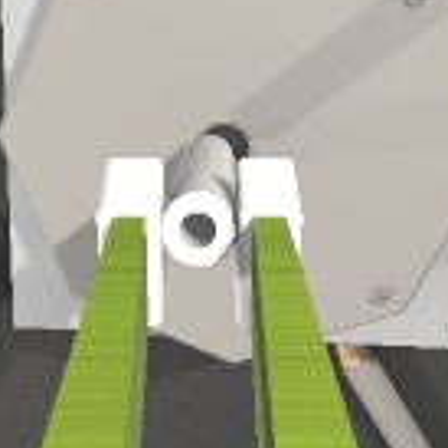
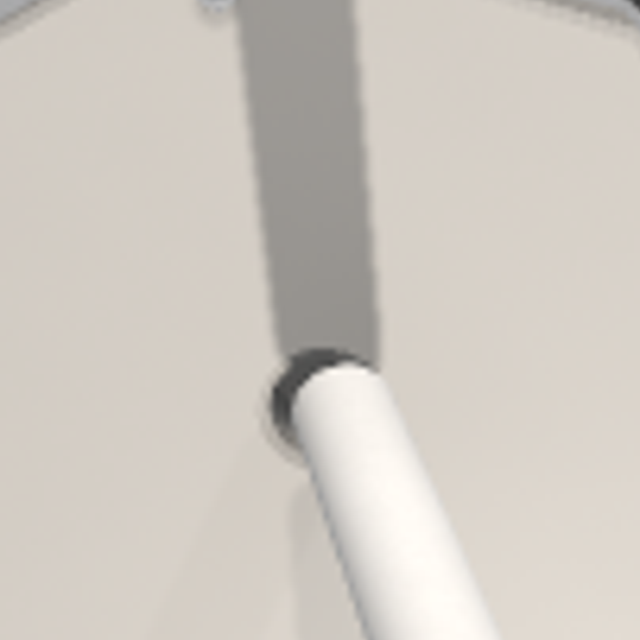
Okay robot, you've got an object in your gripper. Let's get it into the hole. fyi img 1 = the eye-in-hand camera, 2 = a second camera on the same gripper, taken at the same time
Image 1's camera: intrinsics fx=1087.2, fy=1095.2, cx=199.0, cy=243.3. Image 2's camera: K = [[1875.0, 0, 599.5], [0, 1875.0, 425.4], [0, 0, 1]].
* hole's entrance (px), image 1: (223, 150)
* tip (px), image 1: (209, 159)
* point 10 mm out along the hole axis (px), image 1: (223, 166)
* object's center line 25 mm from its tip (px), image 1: (206, 173)
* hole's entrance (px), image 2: (324, 411)
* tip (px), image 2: (343, 411)
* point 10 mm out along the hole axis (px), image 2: (321, 445)
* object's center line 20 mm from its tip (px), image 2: (383, 512)
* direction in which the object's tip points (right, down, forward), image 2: [-0.30, -0.47, 0.83]
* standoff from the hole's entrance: 6.7 mm
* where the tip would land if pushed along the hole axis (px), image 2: (344, 390)
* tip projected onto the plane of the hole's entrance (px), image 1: (209, 148)
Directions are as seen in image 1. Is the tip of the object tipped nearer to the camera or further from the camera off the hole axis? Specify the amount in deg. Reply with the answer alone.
14 degrees further
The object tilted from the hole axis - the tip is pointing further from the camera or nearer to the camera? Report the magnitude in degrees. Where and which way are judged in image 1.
14 degrees further
